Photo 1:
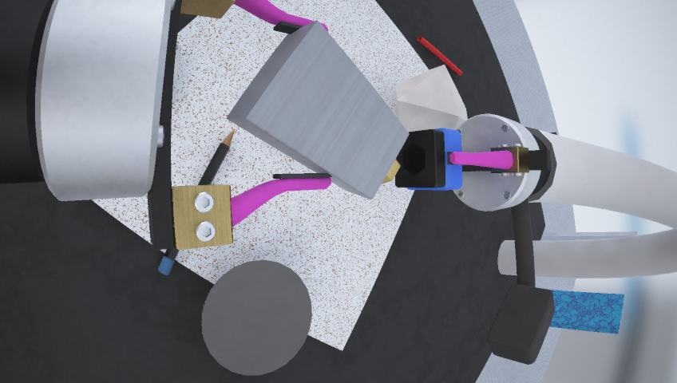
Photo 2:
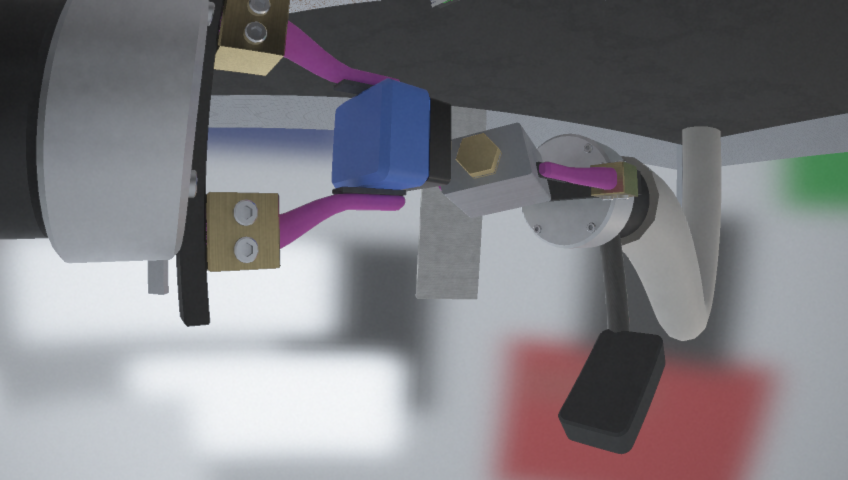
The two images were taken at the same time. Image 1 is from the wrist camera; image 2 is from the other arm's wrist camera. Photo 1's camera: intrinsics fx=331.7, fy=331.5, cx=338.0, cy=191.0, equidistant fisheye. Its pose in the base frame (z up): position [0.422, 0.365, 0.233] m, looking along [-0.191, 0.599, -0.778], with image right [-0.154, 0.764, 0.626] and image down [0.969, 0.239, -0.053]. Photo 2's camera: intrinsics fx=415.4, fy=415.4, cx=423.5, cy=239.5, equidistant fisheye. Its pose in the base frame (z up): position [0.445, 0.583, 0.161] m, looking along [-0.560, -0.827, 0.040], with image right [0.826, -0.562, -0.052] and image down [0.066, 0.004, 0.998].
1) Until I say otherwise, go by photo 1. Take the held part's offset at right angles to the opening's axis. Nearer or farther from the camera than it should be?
farther
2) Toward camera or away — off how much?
0.9 mm away from the camera.
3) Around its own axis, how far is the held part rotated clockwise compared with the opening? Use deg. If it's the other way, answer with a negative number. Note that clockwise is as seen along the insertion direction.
12
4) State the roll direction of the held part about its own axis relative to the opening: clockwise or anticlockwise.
clockwise
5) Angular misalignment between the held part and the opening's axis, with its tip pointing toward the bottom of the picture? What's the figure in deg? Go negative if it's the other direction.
31
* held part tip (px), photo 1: (386,171)
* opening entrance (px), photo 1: (413,159)
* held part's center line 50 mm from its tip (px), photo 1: (302,97)
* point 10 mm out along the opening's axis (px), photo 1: (400,158)
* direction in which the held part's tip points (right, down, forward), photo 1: [0.66, 0.48, 0.57]
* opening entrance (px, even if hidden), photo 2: (422,149)
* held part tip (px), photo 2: (476,153)
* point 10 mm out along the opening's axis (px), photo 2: (446,155)
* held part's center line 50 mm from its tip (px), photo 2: (500,179)
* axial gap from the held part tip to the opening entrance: 18.2 mm
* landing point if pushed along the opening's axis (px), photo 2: (434,143)
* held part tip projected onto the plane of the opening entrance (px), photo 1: (412,171)
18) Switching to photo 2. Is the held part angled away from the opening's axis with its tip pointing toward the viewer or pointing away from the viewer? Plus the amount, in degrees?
toward, 30°
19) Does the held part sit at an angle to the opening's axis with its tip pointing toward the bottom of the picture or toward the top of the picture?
up
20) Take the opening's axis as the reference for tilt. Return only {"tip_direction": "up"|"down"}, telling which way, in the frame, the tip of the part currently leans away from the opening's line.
{"tip_direction": "up"}
